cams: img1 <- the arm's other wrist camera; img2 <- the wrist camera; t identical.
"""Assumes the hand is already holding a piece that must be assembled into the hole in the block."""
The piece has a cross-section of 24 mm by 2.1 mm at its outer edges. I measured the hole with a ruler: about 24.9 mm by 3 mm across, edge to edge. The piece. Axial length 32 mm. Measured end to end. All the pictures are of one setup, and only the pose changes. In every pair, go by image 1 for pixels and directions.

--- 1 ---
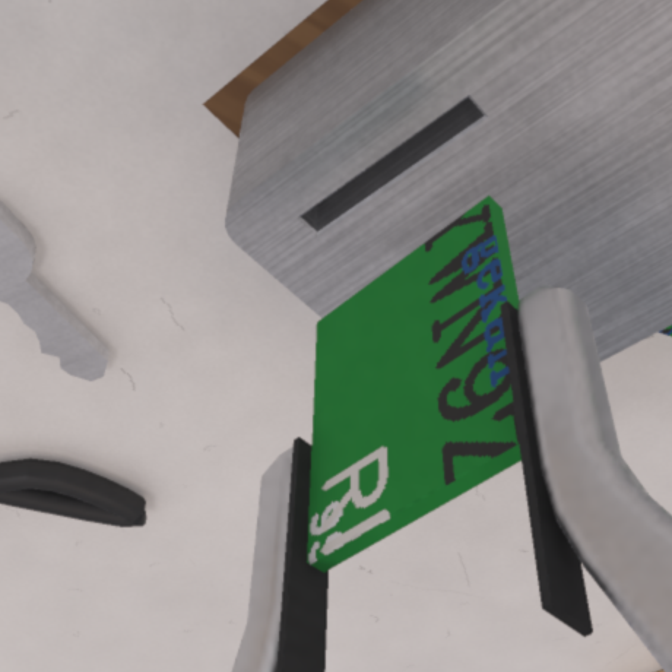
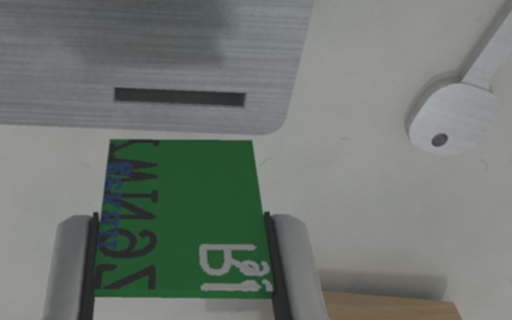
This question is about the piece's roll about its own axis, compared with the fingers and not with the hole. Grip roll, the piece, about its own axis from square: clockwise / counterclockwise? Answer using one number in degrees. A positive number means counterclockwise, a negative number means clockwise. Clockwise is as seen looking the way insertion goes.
0

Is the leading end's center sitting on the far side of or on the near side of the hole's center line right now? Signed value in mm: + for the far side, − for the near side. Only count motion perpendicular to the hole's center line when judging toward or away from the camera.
1

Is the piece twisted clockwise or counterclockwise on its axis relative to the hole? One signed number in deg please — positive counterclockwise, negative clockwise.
3

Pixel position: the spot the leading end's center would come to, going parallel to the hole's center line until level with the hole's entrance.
(401, 178)

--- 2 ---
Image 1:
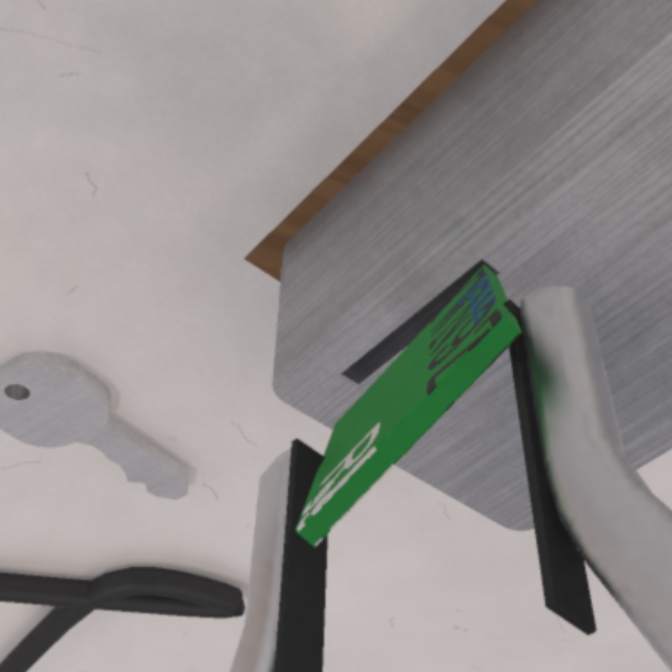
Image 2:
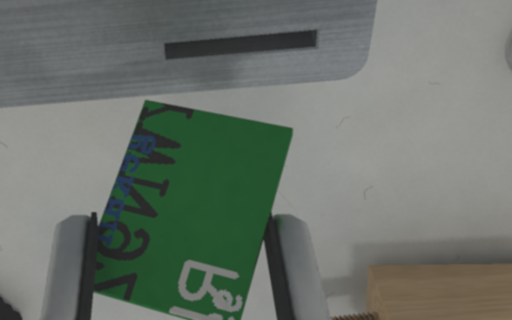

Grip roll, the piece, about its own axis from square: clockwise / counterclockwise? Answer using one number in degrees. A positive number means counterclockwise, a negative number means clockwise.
10

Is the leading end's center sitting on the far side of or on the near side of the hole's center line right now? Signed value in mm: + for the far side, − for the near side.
-7

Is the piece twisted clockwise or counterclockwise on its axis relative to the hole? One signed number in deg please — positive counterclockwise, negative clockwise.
1

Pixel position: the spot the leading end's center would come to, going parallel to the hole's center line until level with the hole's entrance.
(411, 283)

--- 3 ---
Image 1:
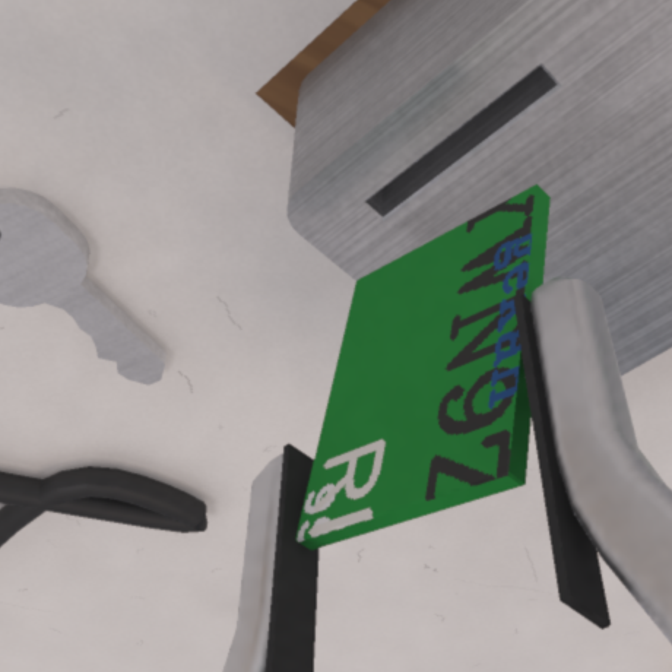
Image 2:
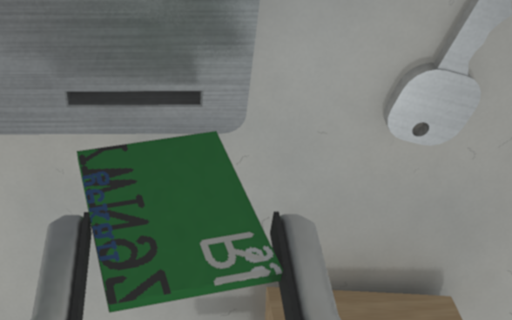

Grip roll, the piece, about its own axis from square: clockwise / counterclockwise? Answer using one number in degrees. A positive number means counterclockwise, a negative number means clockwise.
0

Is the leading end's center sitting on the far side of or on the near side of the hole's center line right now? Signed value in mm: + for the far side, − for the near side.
2

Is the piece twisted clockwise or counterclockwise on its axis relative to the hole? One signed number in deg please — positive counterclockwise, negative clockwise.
0

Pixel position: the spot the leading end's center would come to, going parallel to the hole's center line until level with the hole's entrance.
(440, 163)

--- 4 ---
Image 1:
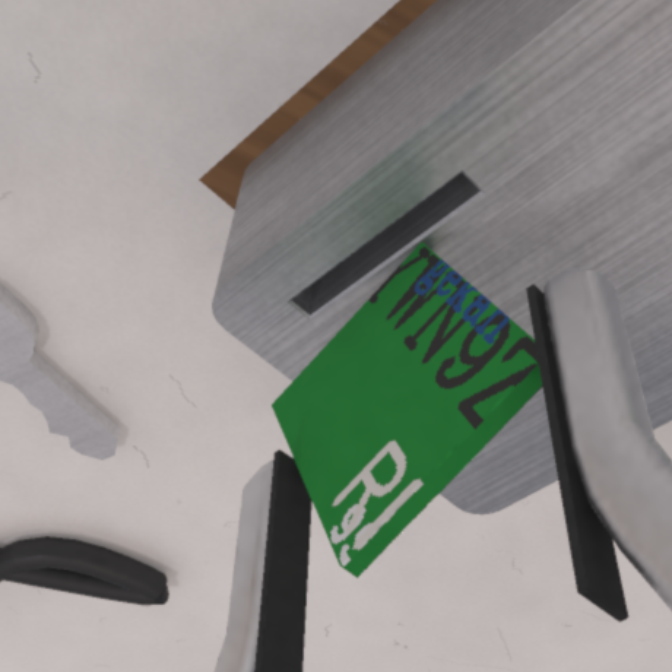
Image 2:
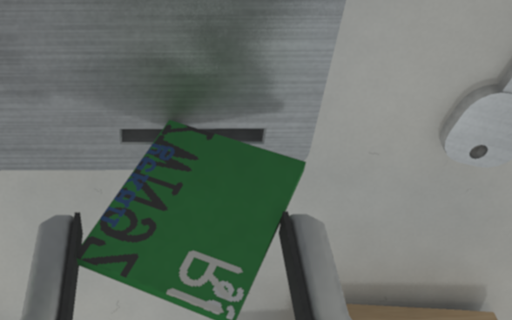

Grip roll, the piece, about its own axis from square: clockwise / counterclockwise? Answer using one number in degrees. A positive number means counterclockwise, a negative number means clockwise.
0

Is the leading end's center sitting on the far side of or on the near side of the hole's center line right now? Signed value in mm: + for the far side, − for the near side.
7

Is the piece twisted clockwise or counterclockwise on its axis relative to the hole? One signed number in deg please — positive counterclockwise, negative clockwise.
0

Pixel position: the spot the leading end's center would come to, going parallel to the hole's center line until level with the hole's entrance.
(354, 299)

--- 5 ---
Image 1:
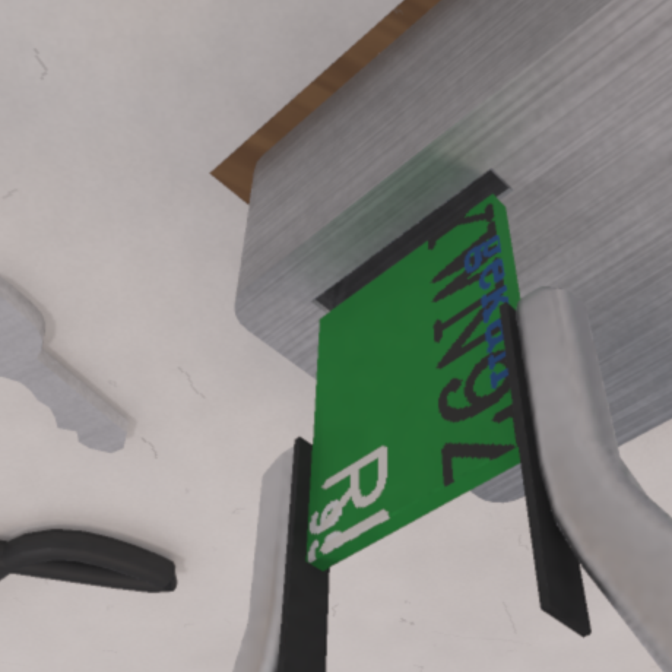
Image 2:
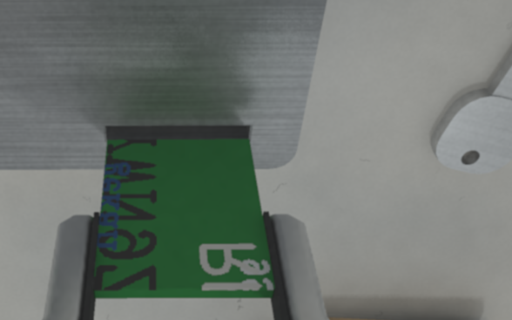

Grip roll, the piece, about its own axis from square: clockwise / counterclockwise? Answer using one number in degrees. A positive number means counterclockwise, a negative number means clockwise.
0

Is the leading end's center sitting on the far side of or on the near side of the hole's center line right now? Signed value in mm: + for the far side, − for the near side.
0

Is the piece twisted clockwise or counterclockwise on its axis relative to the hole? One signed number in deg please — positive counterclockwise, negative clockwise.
0

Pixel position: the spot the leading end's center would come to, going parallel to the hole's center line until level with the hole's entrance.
(407, 248)

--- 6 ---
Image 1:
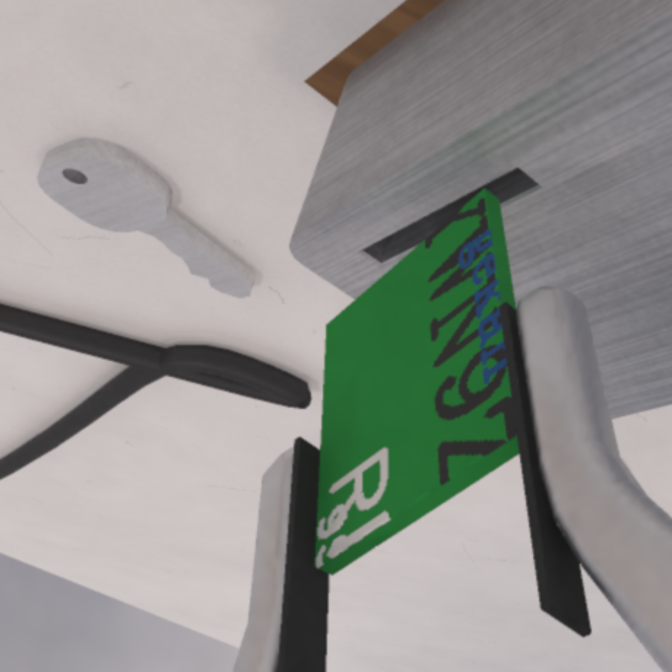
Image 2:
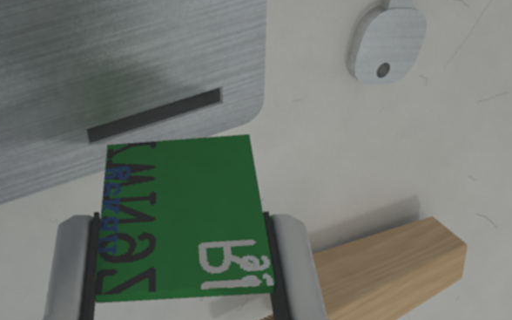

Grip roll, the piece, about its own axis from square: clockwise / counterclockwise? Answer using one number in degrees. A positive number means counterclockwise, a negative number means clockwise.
5

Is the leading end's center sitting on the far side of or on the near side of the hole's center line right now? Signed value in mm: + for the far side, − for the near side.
0

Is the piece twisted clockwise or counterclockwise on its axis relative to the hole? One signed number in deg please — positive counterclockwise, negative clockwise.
0

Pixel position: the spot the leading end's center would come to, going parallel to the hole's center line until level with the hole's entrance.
(421, 215)
